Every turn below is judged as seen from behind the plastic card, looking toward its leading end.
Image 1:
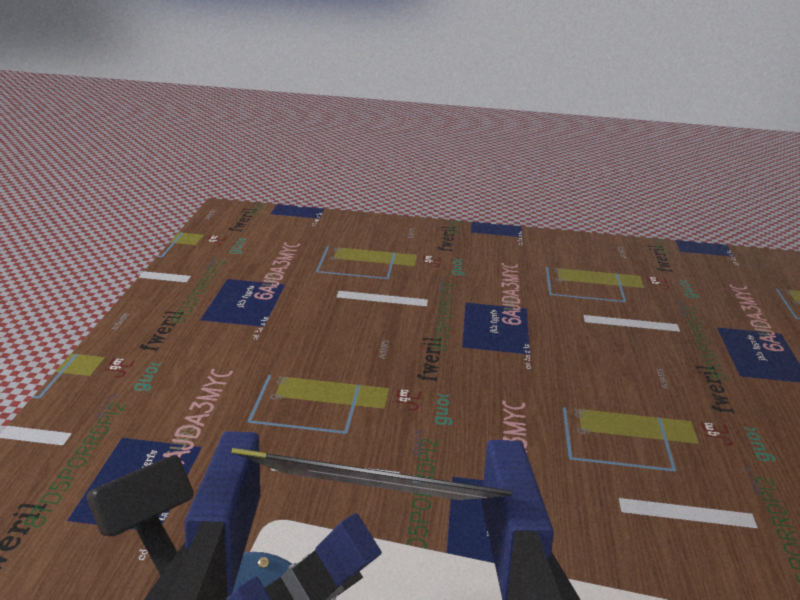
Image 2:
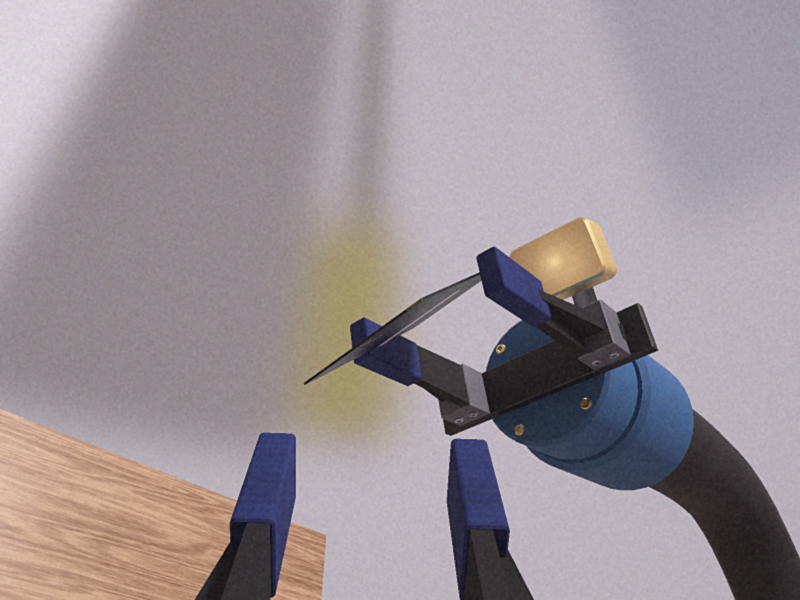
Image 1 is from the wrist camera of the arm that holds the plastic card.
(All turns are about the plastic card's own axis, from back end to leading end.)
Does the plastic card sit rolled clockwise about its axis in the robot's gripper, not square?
Yes
